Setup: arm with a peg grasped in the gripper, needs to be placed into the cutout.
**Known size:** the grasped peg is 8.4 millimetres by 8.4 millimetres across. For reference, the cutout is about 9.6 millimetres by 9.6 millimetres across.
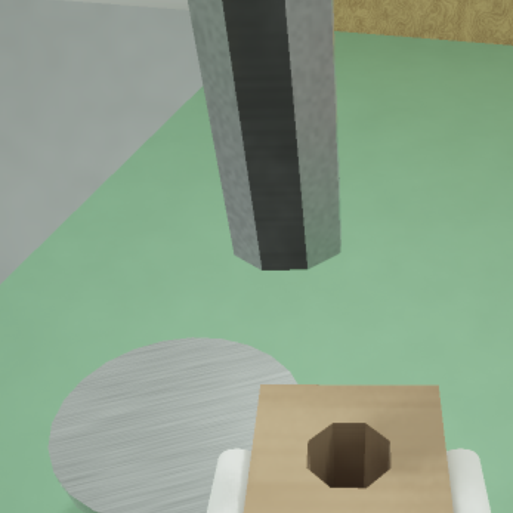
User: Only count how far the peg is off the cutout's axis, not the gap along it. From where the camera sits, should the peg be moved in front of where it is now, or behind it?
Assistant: in front
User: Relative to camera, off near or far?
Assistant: Far
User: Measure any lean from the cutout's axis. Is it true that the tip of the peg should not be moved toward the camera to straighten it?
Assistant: Yes
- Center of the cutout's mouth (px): [348, 454]
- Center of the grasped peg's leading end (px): [289, 243]
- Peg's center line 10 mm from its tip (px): [273, 99]
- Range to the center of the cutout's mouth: 6.8 cm
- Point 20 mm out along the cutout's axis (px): [348, 309]
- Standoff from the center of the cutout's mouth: 25.8 mm
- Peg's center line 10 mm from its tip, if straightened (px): [276, 104]
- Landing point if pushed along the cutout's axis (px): [307, 448]
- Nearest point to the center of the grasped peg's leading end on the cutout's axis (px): [348, 249]
